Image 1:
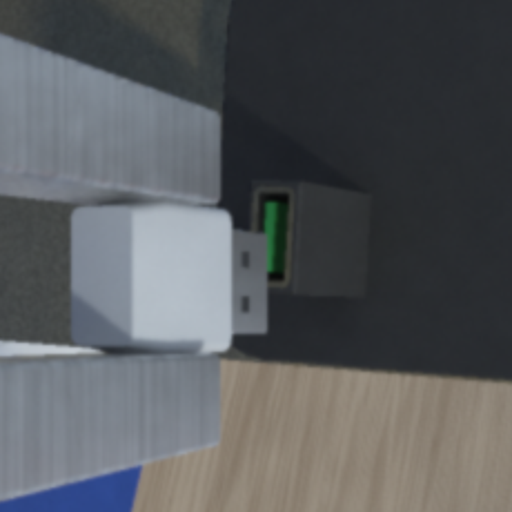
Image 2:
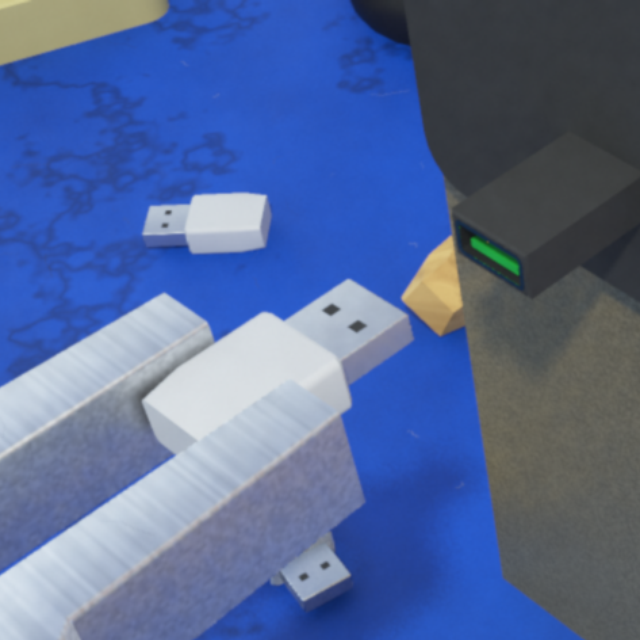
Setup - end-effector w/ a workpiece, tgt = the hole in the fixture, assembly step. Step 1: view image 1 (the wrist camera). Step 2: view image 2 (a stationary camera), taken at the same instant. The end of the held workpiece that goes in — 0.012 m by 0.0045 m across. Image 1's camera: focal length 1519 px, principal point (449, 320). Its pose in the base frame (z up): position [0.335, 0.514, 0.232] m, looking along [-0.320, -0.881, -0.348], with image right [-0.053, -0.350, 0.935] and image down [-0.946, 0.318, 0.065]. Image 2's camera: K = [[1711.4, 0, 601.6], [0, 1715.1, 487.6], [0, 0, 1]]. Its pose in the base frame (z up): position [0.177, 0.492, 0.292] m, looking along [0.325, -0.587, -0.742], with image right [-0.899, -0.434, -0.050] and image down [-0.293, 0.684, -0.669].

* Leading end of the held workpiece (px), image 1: (251, 283)
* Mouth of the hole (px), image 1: (271, 236)
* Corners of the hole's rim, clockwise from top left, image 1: (259, 191), (290, 193), (284, 282), (253, 280)
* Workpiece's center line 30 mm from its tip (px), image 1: (112, 276)
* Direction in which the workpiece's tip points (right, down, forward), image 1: [0.35, 0.00, 0.94]
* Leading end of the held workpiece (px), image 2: (381, 308)
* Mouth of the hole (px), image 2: (489, 254)
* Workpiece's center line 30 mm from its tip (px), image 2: (194, 435)
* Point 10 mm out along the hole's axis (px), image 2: (437, 290)
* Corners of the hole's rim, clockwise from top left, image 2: (458, 223), (518, 260), (521, 286), (462, 249)
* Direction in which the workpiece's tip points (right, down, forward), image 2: [0.70, -0.56, 0.45]
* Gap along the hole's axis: 23.9 mm
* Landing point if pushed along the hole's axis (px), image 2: (514, 219)
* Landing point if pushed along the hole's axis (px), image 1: (333, 287)
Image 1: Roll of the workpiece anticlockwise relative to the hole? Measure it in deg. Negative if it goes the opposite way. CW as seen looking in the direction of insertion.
+4
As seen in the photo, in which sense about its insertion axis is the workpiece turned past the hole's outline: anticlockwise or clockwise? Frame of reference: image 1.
anticlockwise
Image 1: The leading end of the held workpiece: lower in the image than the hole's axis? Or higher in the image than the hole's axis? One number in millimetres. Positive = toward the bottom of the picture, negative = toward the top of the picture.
+6.2
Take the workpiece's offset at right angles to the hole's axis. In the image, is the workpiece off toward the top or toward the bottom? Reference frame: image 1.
Bottom
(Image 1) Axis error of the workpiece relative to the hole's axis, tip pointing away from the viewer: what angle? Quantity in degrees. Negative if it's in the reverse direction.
0
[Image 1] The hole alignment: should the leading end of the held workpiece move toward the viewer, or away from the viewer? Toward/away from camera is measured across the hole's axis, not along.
Away
